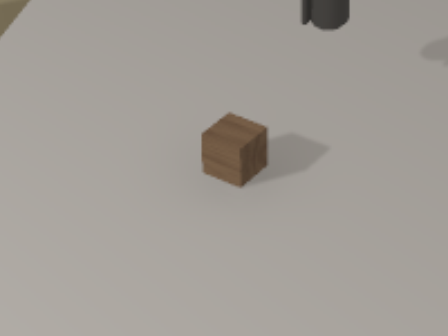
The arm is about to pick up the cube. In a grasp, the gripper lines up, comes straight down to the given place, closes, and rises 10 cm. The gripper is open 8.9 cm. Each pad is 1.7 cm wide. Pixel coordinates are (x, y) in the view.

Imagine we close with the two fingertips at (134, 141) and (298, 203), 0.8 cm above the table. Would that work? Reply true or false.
true
